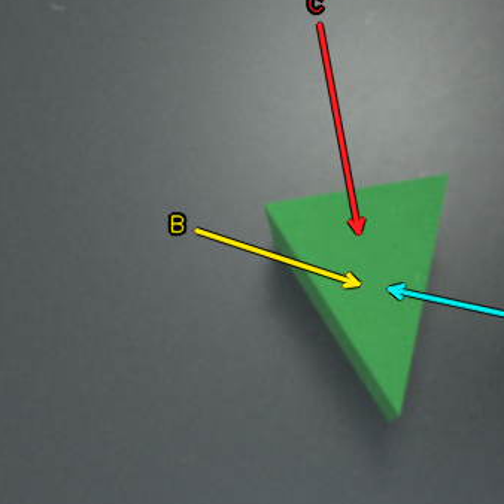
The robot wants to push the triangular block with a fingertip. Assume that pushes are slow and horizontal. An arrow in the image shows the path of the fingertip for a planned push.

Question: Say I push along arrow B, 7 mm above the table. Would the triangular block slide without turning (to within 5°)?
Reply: No.
